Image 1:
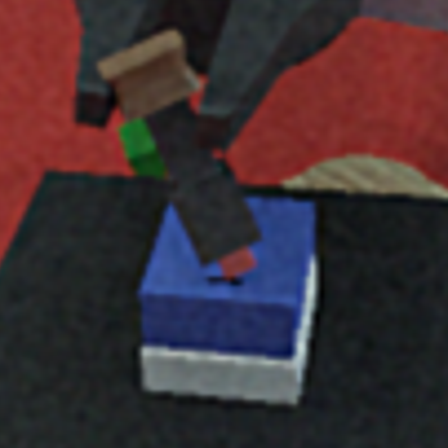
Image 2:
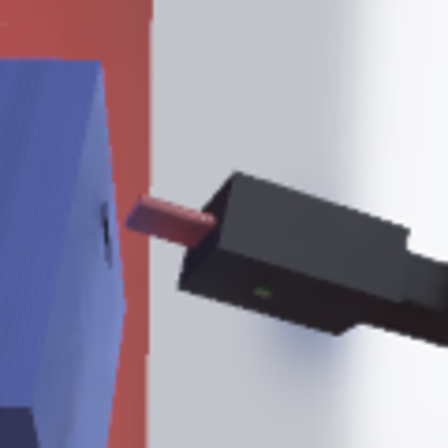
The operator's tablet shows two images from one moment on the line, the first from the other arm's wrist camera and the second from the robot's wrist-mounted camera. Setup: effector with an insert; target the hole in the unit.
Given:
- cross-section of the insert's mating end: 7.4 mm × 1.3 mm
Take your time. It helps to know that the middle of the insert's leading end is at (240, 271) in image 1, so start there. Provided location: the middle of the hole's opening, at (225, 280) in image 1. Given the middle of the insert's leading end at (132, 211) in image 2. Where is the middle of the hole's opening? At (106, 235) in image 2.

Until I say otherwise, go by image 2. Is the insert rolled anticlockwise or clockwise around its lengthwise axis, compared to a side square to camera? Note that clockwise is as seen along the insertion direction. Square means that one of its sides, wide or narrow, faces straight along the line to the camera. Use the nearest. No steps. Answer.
Clockwise
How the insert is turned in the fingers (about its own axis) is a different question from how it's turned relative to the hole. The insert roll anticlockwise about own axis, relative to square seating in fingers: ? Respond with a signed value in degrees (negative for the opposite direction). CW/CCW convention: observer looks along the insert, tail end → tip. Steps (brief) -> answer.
Across its tip, its midline runs from (131, 217) to (134, 204)
Square in the fingers, that would run from (131, 216) to (133, 206)
So it's rolled about 24° anticlockwise
=> 24
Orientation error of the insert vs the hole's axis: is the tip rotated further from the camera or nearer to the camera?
Nearer
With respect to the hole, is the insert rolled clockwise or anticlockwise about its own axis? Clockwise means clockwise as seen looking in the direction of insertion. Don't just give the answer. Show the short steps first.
Across its tip, its midline runs from (131, 217) to (134, 204)
Matched to the hole, that would run from (131, 216) to (133, 206)
So it's rolled about 24° anticlockwise
=> Anticlockwise
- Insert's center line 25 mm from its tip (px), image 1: (197, 177)
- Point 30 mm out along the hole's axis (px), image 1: (221, 165)
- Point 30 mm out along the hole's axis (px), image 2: (416, 244)
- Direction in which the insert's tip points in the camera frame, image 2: [-0.93, -0.28, -0.25]
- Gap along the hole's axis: 2.7 mm
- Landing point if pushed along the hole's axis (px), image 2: (103, 210)
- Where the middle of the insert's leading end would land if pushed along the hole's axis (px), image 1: (241, 281)
